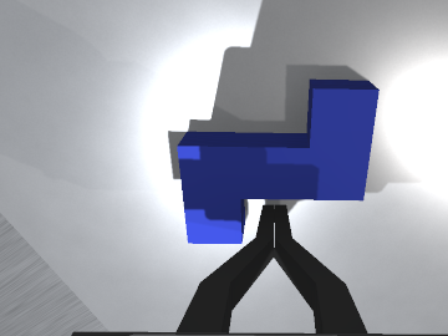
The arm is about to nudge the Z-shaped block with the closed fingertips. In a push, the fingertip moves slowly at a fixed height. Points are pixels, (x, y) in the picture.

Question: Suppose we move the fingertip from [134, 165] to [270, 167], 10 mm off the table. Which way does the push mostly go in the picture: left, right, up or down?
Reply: right

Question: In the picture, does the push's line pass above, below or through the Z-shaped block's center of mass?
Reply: Through it

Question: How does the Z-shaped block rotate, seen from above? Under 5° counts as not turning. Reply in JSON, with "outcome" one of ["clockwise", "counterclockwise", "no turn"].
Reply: {"outcome": "no turn"}
